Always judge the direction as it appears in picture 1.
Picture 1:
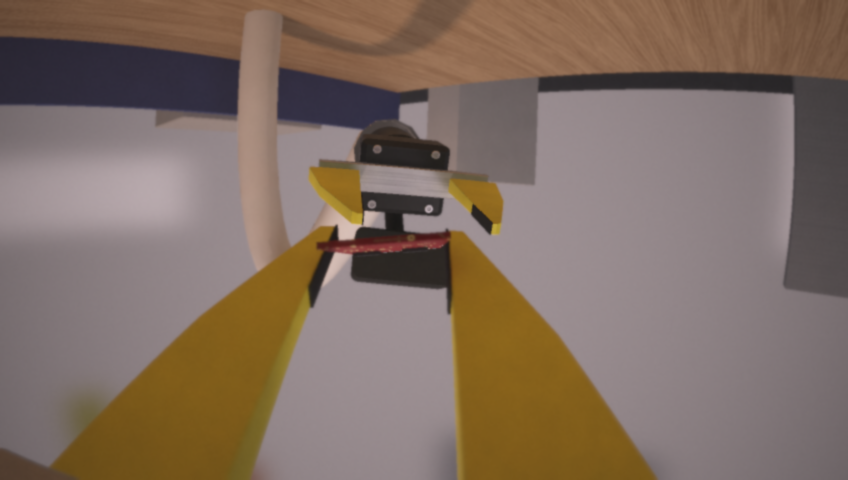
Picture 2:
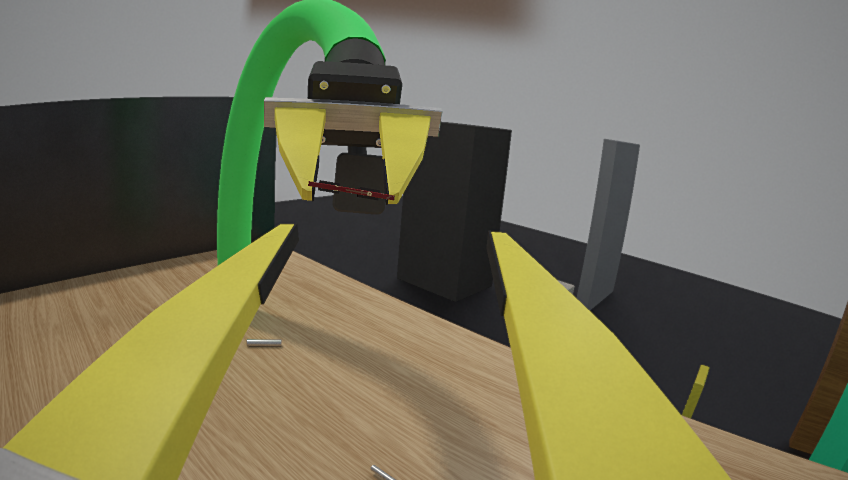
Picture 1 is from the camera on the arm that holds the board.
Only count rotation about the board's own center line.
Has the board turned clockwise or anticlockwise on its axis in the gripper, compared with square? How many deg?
Anticlockwise, 6.9 degrees

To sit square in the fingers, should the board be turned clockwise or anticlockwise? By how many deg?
Clockwise, 6.9 degrees

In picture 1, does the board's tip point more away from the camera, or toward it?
Away
